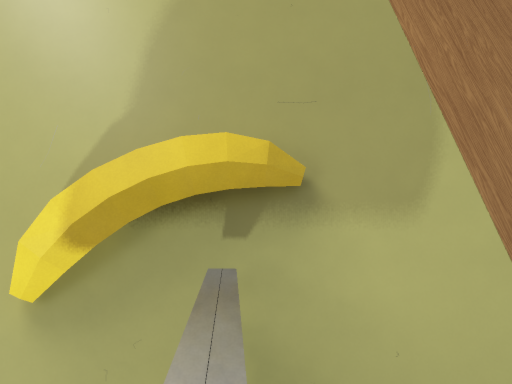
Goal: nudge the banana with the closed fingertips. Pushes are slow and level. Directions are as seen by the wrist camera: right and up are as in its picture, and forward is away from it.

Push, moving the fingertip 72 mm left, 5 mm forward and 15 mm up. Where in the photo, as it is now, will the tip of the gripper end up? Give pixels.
[48, 236]

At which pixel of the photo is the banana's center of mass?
[155, 188]

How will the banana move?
It slides, and turns clockwise by about 15° (seen from above).

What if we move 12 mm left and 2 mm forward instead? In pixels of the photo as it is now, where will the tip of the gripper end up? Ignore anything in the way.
[194, 274]
